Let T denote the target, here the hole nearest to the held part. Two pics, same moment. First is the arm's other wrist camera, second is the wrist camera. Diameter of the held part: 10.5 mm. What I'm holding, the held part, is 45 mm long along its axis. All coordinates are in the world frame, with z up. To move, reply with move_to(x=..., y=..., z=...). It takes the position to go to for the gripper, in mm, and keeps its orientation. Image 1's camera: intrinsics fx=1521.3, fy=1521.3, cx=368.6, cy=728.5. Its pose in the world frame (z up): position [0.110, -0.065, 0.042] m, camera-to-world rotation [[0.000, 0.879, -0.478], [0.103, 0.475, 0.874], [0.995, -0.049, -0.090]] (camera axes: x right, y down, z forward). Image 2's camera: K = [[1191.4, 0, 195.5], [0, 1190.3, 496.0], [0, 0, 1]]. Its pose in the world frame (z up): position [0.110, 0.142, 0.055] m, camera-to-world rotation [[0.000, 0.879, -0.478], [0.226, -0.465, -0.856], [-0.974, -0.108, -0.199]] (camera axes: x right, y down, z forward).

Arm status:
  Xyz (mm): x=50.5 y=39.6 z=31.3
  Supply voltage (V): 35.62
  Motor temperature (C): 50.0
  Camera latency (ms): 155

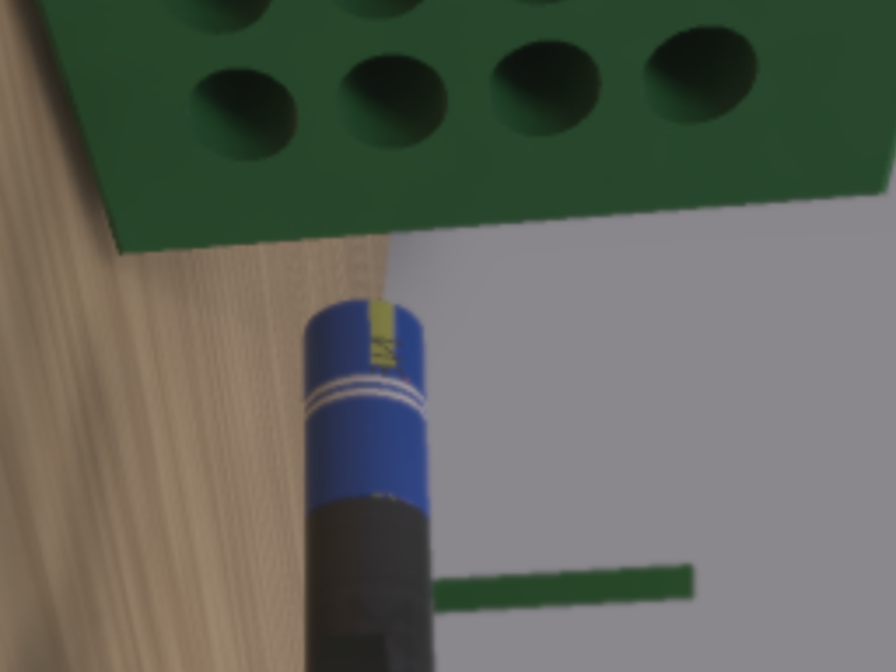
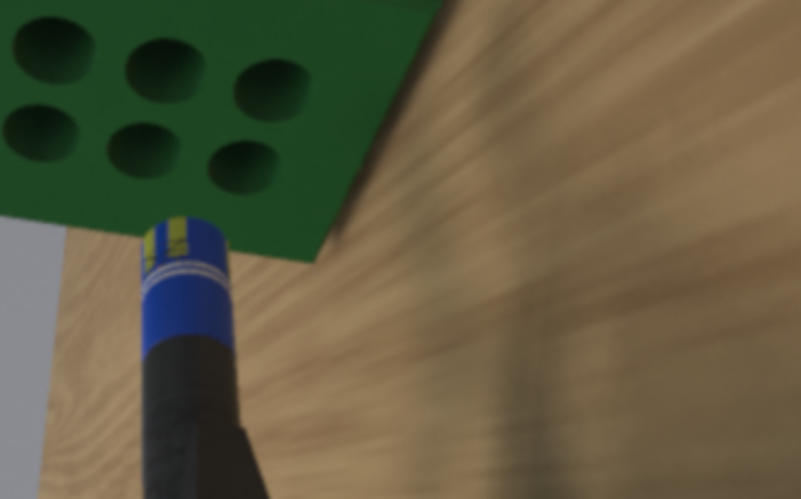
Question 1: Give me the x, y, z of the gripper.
x=50.5 y=39.6 z=31.3
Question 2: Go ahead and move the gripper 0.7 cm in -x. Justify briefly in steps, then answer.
Now at x=50.5 y=39.6 z=31.3
Move by x=-7.0 y=0.0 z=0.0
x: 50.5 - 7.0 = 43.5
y: 39.6 + 0.0 = 39.6
z: 31.3 + 0.0 = 31.3
Answer: move_to(x=43.5, y=39.6, z=31.3)
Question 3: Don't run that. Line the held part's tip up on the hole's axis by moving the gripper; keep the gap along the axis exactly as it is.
move_to(x=50.5, y=39.7, z=33.9)
